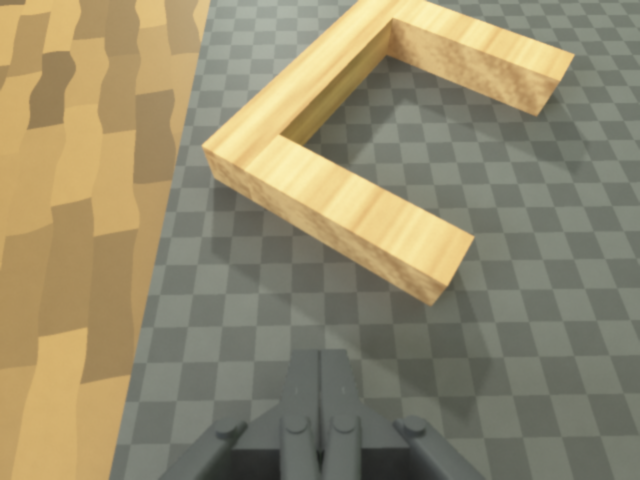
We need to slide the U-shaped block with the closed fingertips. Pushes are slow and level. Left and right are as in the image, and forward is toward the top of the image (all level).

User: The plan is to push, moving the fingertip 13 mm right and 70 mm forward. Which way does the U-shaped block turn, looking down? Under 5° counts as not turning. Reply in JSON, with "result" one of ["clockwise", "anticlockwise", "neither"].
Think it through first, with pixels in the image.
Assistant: The push goes from [319, 381] to [352, 194].
In the image, it goes mostly up.
The center of mass is at [373, 103].
The push's line passes through the center of mass.
Pushing up, through the center of mass, slides it with almost no turn.
Answer: {"result": "neither"}
